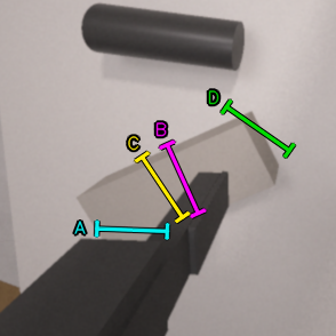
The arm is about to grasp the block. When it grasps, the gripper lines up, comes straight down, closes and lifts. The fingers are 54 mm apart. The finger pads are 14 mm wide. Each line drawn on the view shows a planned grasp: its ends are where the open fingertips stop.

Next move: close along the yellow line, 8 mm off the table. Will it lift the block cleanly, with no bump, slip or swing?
Yes.
